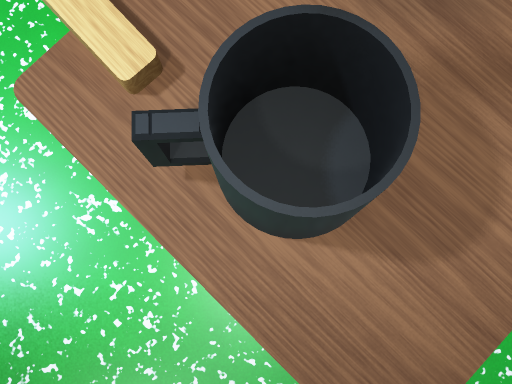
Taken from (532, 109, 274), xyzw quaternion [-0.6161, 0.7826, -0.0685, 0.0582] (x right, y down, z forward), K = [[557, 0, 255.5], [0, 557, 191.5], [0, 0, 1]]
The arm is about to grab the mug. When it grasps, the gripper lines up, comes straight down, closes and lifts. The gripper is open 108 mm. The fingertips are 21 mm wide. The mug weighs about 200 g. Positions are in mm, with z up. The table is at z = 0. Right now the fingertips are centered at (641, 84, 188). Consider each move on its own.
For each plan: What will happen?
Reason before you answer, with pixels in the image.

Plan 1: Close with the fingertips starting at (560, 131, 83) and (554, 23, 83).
Open fingertips: (178, 228) and (483, 171)
Their height above the table: 83 mm
Way in: clear.
Between the pads: nothing. They close 4 mm short of it.
Answer: The fingers miss it, and close on air.

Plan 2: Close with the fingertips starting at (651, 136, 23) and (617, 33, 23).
Open fingertips: (146, 60) and (372, 77)
Their height above the table: 23 mm
Way in: clear.
The fingers overlap it by 56 mm from their tips.
They meet a corner or a slope.
That's too steep for friction to hold.
Answer: It slips out as the fingers close.

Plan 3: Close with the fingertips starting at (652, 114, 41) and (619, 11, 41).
Open fingertips: (185, 30) and (427, 48)
Their height above the table: 41 mm
Way in: clear.
The fingers overlap it by 38 mm from their tips.
They only catch its edge, so the first finger pushes it aside.
Answer: A finger catches its edge, and pushes it aside.

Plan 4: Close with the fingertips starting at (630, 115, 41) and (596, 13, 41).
Open fingertips: (192, 77) and (438, 95)
Their height above the table: 41 mm
Way in: clear.
The fingers overlap it by 38 mm from their tips.
Width at the pads: 74 mm
Once gripped, the pads press on it about 20° from head-on.
Weight: about 200 g
Center of mass: (287, 141), 25 mm horizontally from the middle of where it's gripped
The pads can hold that.
Answer: It's held firmly, and lifts cleanly.

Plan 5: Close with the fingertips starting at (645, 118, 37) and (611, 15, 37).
Open fingertips: (182, 52) and (421, 69)
Their height above the table: 37 mm
Way in: clear.
The fingers overlap it by 43 mm from their tips.
They meet a corner or a slope.
That's too steep for friction to hold.
Answer: It slips out as the fingers close.

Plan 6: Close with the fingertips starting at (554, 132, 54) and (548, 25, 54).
Open fingertips: (187, 252) and (455, 202)
Their height above the table: 54 mm
Way in: clear.
The fingers overlap it by 26 mm from their tips.
They only catch its edge, so the first finger pushes it aside.
Answer: A finger catches its edge, and pushes it aside.
